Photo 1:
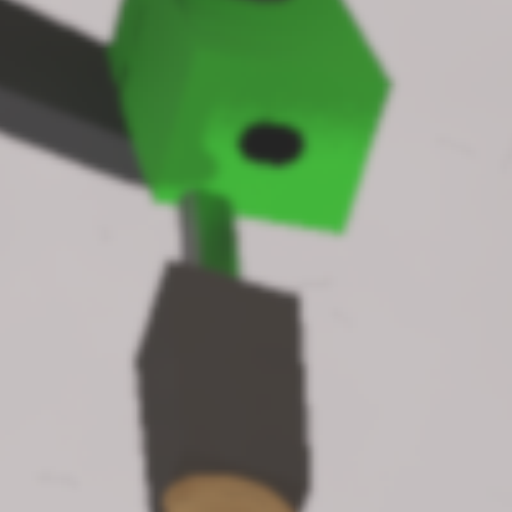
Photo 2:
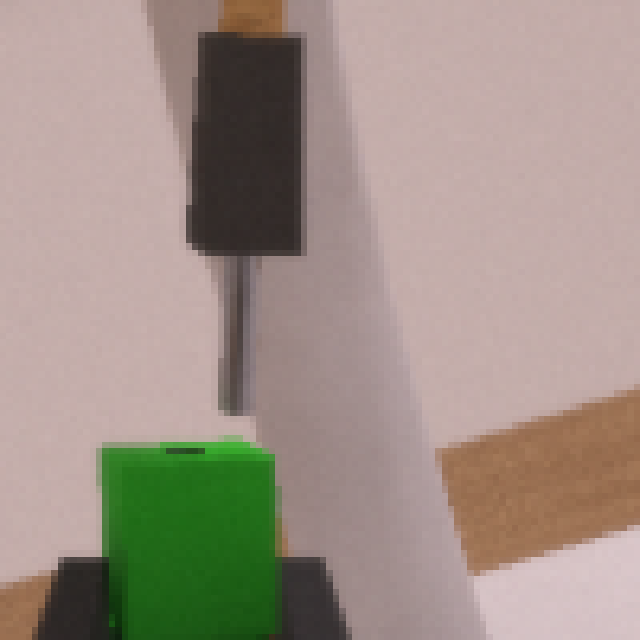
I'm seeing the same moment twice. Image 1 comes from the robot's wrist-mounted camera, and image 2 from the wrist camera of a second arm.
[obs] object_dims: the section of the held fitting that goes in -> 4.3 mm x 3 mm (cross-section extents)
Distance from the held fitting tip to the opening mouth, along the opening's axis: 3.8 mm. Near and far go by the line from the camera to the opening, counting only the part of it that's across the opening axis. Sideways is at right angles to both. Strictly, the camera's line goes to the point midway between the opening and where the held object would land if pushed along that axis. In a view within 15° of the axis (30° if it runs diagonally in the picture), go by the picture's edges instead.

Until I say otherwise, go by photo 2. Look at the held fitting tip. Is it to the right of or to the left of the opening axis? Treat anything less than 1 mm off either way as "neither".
right

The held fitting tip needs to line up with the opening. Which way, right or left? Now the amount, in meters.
left, 0.0046 m

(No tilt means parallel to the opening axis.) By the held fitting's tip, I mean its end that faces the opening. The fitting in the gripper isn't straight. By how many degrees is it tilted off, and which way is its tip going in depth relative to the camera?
8°, tip away from the camera

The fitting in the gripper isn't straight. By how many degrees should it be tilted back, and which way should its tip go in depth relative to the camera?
8°, tip toward the camera

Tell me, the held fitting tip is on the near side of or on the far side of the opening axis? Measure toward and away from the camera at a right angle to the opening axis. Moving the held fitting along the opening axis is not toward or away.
near side

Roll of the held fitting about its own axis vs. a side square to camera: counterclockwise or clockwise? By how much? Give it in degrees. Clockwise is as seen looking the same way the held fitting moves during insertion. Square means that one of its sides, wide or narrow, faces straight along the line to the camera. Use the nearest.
Unclear from this view: probably between 6 deg clockwise and 53 deg counterclockwise. A closer look or another angle would help.

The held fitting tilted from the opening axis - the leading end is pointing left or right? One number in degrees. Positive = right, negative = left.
-4

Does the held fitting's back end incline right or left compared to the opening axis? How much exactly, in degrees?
right, 4 deg
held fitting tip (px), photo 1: (206,207)
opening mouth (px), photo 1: (271,144)
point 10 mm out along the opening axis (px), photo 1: (305,222)
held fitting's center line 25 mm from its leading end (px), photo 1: (224,439)
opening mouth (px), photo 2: (183,451)
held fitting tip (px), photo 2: (236,410)
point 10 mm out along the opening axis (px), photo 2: (179,337)
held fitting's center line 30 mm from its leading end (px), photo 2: (250,53)
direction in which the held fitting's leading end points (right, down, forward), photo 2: [-0.03, 0.98, 0.17]
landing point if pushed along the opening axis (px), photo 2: (237,454)
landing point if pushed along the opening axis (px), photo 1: (196,178)

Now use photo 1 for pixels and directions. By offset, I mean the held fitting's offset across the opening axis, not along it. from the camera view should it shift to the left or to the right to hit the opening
to the right

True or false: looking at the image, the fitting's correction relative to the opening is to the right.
True

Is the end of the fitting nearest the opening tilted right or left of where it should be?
right
